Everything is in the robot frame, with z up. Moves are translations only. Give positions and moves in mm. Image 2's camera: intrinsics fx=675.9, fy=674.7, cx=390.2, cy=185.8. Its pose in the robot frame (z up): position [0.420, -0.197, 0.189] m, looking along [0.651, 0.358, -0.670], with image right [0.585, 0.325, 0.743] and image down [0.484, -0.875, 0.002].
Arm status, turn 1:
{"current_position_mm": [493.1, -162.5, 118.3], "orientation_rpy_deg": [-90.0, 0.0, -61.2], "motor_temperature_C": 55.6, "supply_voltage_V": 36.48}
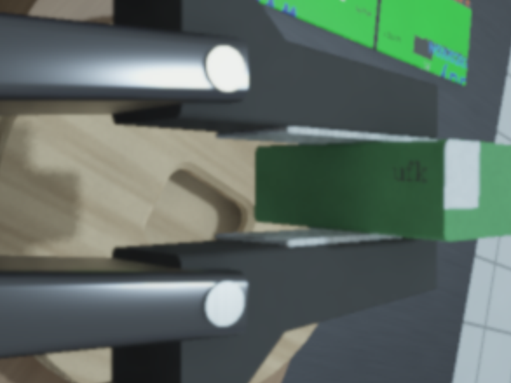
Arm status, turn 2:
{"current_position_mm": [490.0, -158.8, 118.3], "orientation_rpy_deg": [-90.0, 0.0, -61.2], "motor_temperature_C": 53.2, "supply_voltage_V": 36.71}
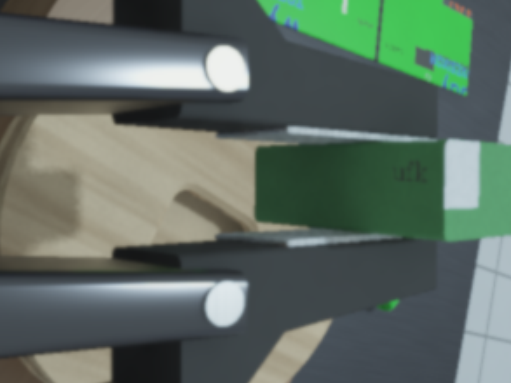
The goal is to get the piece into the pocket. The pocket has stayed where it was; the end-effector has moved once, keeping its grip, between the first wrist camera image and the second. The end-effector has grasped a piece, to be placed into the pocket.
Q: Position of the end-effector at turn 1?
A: [493.1, -162.5, 118.3]
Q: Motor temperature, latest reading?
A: 53.2 C
